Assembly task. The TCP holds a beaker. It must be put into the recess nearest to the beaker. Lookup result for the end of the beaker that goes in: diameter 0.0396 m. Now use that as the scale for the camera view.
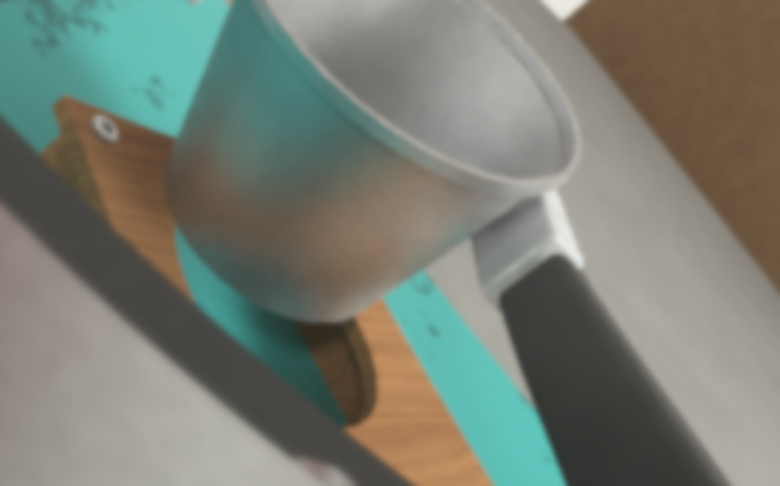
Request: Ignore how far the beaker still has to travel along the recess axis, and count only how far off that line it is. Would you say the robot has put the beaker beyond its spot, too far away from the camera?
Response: Yes
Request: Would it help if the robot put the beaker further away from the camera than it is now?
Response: No
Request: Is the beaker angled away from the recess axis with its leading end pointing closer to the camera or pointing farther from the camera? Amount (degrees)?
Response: Farther, 14 deg
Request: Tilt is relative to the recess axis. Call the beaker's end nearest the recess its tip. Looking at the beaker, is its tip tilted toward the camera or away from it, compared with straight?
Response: away
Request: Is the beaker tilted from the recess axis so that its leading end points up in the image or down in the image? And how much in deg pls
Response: Down, 10 deg
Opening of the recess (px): [281, 305]
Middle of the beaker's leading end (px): [276, 221]
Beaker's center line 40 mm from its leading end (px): [420, 41]
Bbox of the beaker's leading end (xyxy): [164, 131, 380, 322]
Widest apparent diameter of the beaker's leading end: 249 px
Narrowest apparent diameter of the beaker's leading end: 145 px
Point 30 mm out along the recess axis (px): [428, 193]
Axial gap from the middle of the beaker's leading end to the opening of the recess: 6.0 mm
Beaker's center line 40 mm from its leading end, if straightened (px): [469, 64]
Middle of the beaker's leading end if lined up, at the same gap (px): [309, 284]
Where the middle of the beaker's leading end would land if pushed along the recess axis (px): [249, 242]
